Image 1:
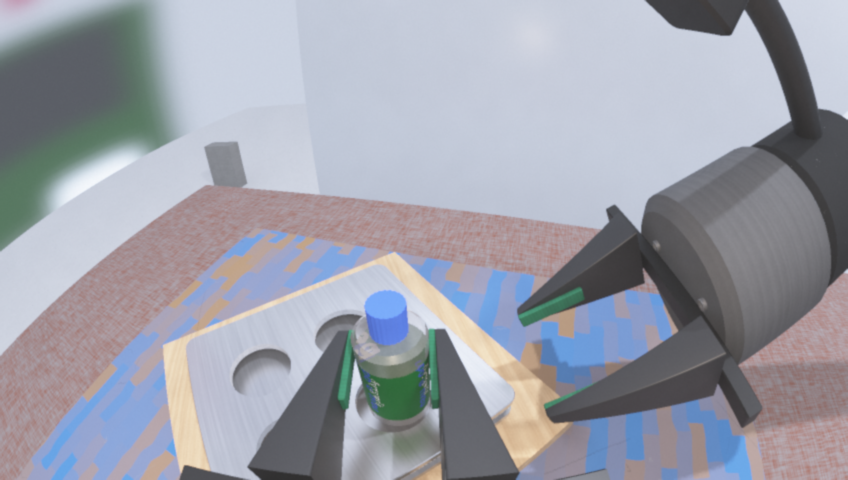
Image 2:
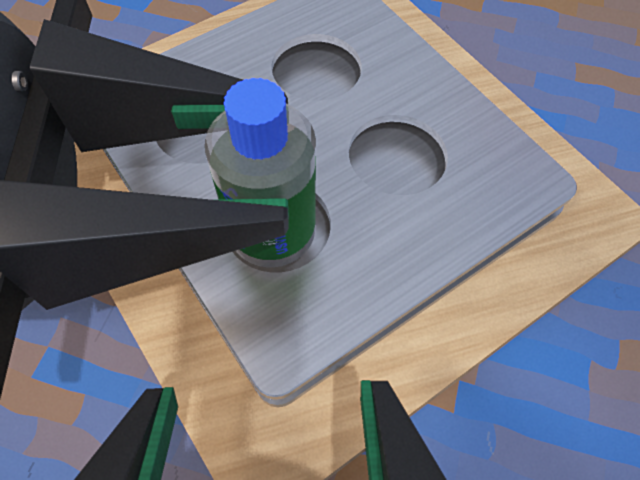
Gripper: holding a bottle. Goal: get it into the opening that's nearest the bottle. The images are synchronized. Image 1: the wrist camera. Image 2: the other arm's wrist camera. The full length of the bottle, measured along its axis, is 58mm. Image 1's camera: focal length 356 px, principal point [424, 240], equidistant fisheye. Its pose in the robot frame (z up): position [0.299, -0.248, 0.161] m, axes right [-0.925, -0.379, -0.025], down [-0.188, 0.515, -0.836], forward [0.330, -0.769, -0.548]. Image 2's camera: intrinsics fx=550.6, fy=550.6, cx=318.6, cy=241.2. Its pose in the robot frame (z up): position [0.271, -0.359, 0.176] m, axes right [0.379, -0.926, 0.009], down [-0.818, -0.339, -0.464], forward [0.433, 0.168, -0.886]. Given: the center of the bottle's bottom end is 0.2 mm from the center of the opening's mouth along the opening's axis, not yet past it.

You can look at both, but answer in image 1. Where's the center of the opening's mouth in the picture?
[393, 398]

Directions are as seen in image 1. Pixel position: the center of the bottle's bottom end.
[399, 401]

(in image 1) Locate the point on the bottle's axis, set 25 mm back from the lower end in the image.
[394, 367]

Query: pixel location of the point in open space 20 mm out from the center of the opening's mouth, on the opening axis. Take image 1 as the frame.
[388, 372]

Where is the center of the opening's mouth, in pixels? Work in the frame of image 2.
[277, 224]

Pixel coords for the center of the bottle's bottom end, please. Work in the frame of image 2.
[272, 231]

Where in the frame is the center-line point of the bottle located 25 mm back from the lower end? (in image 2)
[266, 186]

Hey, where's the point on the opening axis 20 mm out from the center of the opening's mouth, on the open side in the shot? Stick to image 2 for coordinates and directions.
[273, 188]

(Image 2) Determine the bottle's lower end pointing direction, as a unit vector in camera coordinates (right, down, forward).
[-0.01, 0.46, 0.89]

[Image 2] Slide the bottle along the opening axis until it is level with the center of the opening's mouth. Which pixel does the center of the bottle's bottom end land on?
[272, 231]

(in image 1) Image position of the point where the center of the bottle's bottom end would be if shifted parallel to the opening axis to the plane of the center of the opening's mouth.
[399, 401]
